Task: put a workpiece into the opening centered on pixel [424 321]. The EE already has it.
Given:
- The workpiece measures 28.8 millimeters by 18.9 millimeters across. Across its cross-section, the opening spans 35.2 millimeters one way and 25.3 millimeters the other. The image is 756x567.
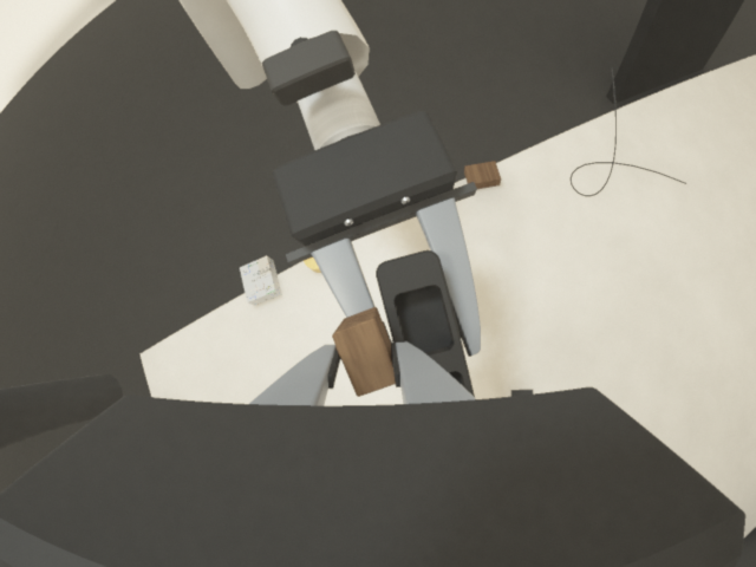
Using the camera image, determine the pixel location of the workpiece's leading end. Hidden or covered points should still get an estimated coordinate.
(369, 338)
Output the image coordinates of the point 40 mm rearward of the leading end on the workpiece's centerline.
(365, 357)
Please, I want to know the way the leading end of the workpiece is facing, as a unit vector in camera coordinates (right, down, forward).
[0.02, -0.06, 1.00]
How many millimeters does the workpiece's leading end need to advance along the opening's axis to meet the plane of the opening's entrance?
Unclear from nearly end-on: roughly 0 to 11 mm. A side view would settle it.
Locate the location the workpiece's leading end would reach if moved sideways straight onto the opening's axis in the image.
(424, 322)
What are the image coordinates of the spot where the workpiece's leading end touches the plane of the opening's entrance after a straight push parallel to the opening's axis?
(370, 337)
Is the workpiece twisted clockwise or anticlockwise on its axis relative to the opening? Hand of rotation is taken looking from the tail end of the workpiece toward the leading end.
Anticlockwise
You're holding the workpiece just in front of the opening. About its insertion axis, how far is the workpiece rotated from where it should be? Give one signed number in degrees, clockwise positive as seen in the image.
-6.1°
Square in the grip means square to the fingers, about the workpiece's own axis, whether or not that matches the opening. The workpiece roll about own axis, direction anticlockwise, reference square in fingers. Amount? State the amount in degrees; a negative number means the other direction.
19.3
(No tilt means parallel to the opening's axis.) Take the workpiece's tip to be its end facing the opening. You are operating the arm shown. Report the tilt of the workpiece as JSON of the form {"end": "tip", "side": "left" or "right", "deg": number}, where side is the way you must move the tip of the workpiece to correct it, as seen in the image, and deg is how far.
{"end": "tip", "side": "right", "deg": 4.2}
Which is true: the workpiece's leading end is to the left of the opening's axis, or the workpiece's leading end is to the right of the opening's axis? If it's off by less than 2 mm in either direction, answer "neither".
Left
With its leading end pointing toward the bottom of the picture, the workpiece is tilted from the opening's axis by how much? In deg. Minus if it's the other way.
-6.3
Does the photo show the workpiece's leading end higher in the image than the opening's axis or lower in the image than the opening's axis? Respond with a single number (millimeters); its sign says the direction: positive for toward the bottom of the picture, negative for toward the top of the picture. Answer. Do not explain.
8.3
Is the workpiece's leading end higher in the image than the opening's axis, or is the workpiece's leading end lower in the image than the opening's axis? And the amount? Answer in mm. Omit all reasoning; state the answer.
Lower, 8.3 mm
